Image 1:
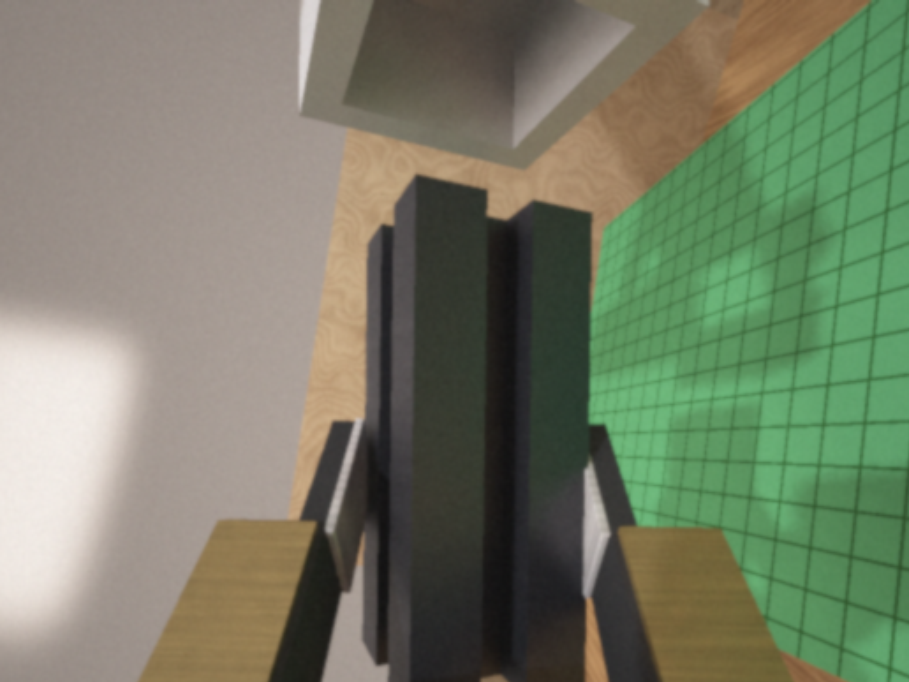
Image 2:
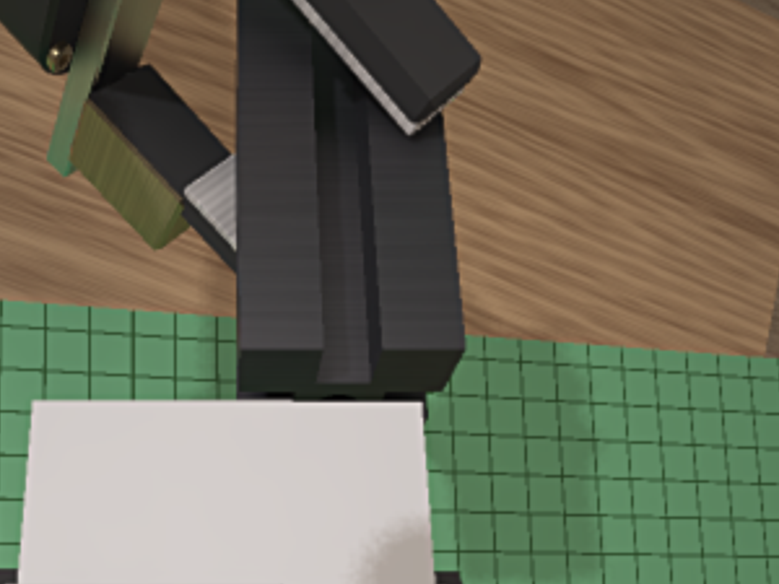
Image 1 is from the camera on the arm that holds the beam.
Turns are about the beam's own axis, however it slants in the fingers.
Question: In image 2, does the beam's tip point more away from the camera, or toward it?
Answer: Toward
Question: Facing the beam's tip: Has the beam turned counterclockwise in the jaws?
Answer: Yes
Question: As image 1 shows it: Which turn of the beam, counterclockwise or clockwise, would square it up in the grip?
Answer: Counterclockwise
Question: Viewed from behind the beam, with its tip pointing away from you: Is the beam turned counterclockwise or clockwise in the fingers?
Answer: Clockwise
